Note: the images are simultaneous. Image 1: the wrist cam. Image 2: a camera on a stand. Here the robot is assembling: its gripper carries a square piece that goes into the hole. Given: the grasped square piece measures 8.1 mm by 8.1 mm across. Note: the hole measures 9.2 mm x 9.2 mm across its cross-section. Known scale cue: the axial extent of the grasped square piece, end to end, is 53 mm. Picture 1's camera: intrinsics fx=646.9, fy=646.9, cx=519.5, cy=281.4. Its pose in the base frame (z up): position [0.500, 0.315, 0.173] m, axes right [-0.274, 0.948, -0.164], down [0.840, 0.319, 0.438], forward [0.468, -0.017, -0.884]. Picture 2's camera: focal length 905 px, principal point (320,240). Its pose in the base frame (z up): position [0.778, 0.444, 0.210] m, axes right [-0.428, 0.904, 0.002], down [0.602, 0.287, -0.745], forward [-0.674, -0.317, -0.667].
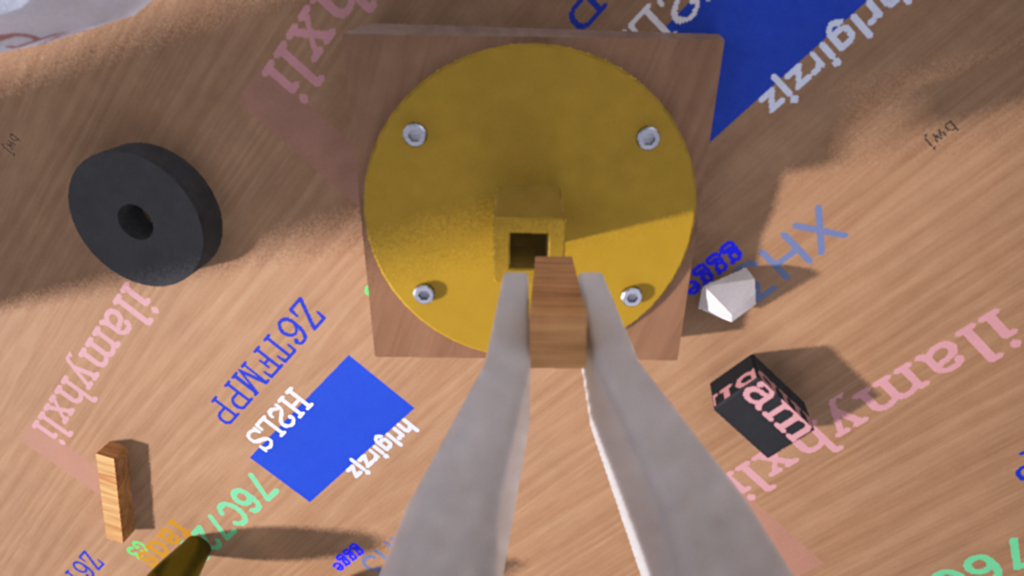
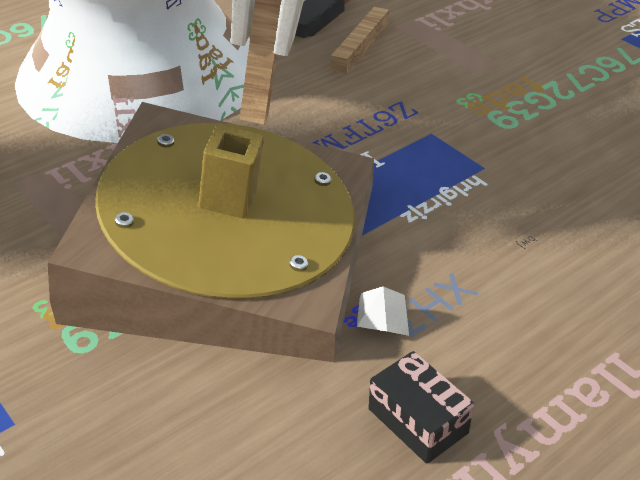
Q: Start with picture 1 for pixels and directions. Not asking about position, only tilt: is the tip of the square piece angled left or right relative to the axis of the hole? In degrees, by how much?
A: 1° right
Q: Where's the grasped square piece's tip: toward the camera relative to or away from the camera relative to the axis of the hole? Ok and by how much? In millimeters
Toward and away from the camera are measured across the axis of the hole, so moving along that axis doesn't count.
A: 1 mm away
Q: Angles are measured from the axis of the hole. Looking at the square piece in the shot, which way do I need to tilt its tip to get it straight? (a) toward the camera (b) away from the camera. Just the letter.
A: a
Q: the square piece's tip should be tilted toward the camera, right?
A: yes
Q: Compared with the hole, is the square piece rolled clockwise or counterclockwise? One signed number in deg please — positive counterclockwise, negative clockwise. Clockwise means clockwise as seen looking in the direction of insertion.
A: 1
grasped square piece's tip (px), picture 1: (553,274)
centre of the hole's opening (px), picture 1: (529,251)
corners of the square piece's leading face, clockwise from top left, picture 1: (535,256), (571,256), (571,292), (535,292)
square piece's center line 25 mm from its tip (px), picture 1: (555,298)
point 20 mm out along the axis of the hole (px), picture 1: (530,289)
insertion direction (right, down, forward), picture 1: [0.00, -0.45, 0.89]
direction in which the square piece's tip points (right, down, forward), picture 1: [0.04, -0.19, 0.98]
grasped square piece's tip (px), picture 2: (254,117)
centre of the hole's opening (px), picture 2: (234,143)
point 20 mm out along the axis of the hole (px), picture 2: (240,94)
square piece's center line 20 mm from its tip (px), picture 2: (262,58)
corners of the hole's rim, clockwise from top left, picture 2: (224,132), (251,138), (244,154), (217,148)
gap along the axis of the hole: 12 mm
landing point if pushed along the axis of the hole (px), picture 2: (249,147)
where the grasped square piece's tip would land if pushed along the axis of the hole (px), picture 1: (551,252)
